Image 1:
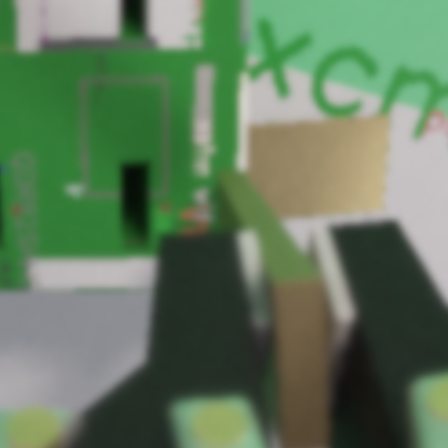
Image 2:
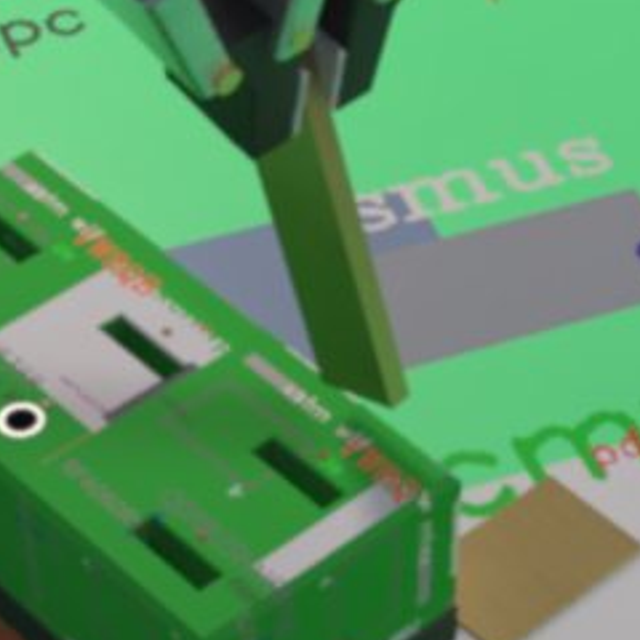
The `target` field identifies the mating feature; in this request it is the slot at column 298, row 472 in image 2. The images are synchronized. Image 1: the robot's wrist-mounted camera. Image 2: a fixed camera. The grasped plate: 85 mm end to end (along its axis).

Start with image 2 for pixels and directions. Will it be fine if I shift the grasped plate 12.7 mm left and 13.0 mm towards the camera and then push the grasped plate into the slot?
No. Swing the grasped plate's rear end 14° right and 10° towards the camera, pivoting on its tip. Twist it 4° clockwise, as seen from its rear end. Then make that move, and slide it straight in.
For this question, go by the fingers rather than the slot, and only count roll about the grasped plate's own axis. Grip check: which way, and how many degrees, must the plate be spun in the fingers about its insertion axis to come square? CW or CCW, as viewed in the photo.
CW 4°
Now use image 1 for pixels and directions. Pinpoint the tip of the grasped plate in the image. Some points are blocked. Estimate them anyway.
(231, 217)
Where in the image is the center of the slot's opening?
(134, 208)
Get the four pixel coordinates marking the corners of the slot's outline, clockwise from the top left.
(120, 164), (148, 163), (148, 249), (121, 250)
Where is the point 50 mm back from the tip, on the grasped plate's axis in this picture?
(261, 283)
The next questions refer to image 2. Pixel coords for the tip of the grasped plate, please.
(365, 390)
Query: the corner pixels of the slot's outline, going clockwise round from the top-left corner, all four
(252, 451), (274, 437), (344, 493), (322, 508)
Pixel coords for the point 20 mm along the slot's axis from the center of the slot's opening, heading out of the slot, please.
(296, 394)
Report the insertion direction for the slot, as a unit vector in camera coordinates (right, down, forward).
[-0.02, 0.61, 0.80]
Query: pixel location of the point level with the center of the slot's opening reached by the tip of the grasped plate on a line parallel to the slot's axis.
(365, 422)
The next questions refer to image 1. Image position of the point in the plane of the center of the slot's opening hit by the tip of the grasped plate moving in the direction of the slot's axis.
(225, 199)
